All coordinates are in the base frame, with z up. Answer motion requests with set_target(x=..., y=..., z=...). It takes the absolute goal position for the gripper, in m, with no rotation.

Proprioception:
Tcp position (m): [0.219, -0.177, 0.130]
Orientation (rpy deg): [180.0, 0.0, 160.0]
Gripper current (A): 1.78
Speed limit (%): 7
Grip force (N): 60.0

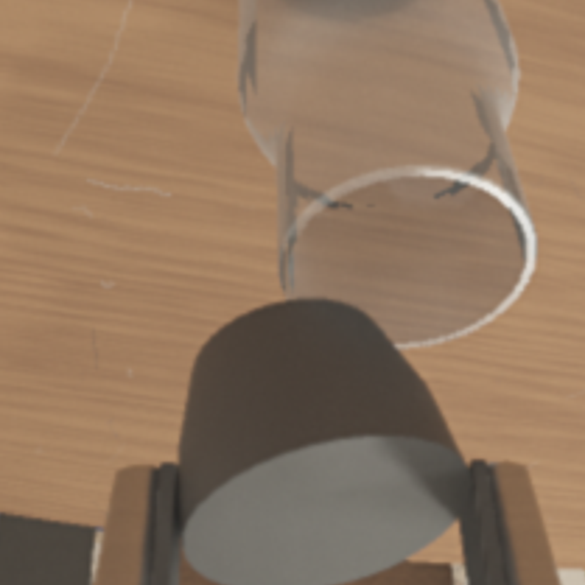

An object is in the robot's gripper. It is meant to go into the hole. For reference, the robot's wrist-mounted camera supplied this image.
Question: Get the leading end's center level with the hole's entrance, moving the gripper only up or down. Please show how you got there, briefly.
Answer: Now at [0.219, -0.177, 0.130]
Move by [0.000, 0.000, -0.011]
x: 0.219 + 0.000 = 0.219
y: -0.177 + 0.000 = -0.177
z: 0.130 - 0.011 = 0.119
So: set_target(x=0.219, y=-0.177, z=0.119)
